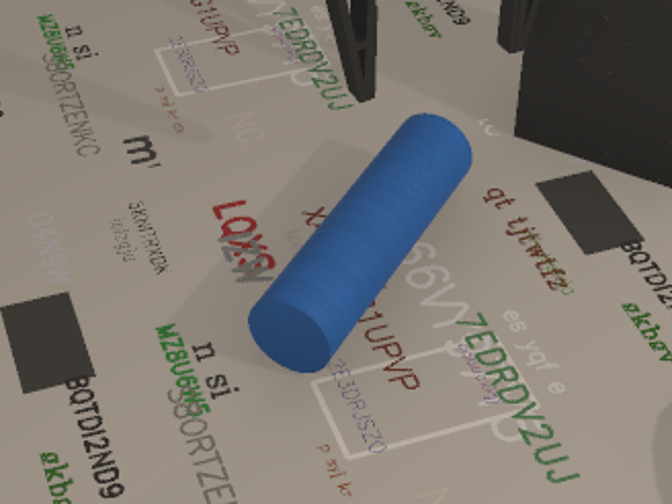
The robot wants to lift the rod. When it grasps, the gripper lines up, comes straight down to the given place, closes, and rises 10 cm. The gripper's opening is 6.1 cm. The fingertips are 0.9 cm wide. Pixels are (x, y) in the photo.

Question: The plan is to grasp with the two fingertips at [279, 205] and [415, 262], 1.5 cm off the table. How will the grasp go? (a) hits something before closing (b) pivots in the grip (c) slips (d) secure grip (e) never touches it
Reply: d
